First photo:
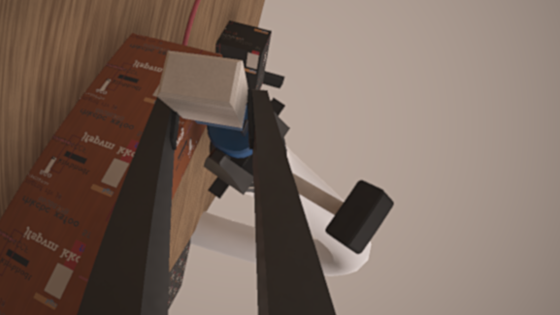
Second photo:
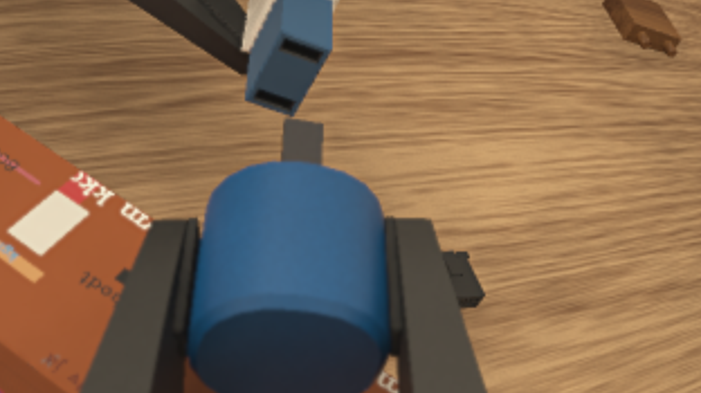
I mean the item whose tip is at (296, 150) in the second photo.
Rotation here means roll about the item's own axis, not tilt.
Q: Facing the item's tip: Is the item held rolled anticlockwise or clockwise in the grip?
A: anticlockwise
